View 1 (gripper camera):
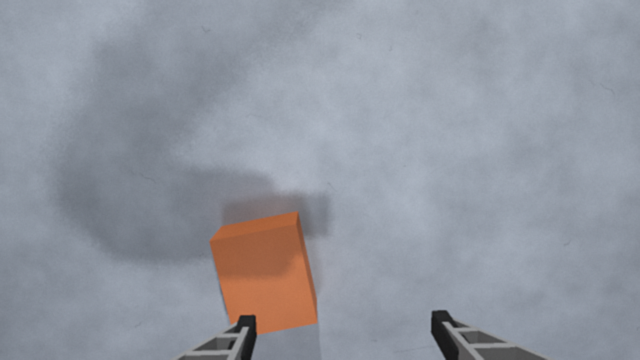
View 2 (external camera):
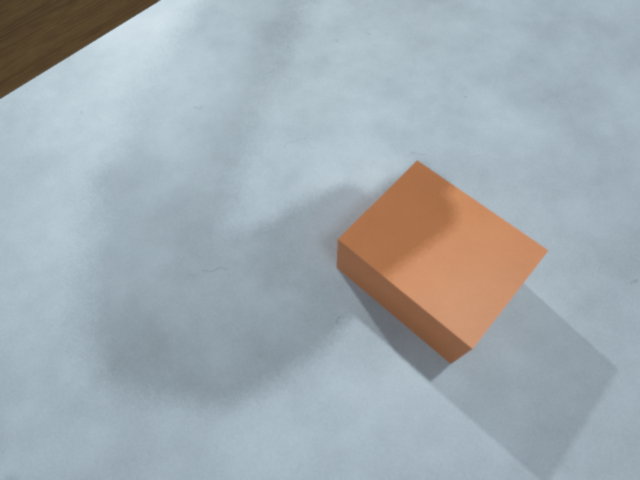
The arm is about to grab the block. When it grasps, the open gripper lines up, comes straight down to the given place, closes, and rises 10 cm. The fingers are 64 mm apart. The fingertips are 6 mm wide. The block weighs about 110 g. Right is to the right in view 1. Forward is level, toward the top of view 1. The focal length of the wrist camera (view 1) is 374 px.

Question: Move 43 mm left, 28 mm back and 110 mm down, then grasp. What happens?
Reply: It's held firmly, and lifts cleanly.
